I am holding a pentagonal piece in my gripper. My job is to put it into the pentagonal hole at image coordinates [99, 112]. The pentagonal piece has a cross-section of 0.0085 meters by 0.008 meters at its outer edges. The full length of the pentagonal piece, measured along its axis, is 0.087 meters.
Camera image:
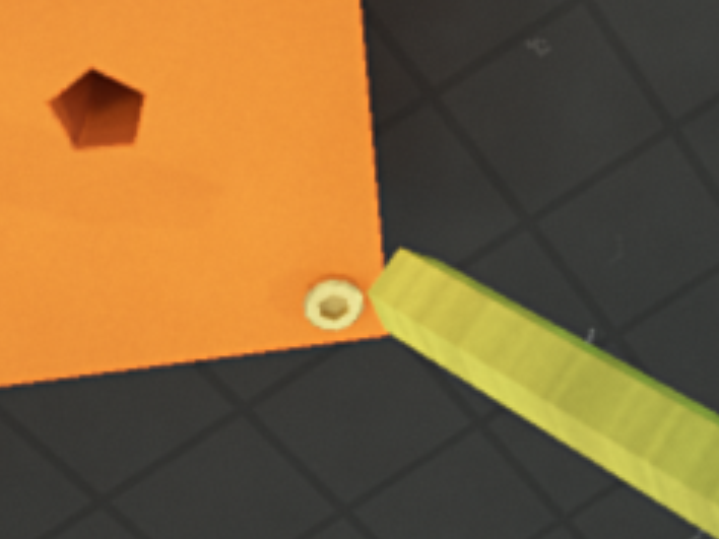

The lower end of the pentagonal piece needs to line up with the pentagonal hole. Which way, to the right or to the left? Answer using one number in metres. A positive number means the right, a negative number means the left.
-0.0291

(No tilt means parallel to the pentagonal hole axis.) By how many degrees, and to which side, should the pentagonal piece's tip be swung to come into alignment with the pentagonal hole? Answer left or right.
32 degrees, right

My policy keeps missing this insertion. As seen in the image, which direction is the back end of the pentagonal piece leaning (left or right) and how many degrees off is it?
Right, 32 degrees

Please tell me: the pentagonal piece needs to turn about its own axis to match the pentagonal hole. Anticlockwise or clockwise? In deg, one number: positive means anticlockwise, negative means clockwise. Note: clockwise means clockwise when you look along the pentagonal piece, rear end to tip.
0

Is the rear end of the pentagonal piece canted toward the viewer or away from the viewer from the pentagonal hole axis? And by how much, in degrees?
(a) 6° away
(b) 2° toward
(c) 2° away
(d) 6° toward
d

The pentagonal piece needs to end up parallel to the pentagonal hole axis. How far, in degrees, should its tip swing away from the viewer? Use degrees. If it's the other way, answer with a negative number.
-6

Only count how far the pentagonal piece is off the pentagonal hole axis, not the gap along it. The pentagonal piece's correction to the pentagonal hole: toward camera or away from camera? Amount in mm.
Toward camera, 12.8 mm.
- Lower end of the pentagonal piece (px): (401, 286)
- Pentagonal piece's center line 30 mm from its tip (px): (618, 413)
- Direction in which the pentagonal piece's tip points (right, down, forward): [-0.72, -0.27, 0.64]
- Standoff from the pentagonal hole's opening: 0.0111 m
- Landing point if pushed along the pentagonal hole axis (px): (392, 232)
